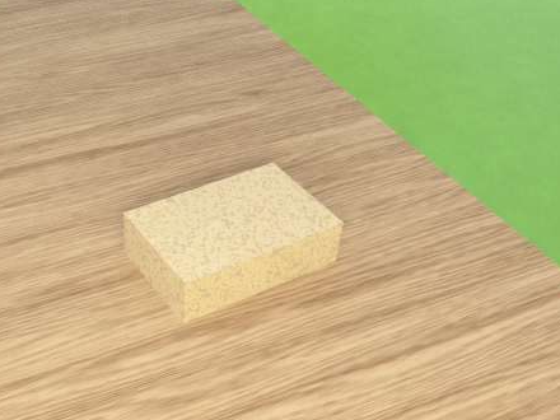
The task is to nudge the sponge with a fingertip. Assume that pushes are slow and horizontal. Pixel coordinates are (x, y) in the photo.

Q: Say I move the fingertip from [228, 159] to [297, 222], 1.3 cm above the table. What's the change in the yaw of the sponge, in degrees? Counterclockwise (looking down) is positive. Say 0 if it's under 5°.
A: -35
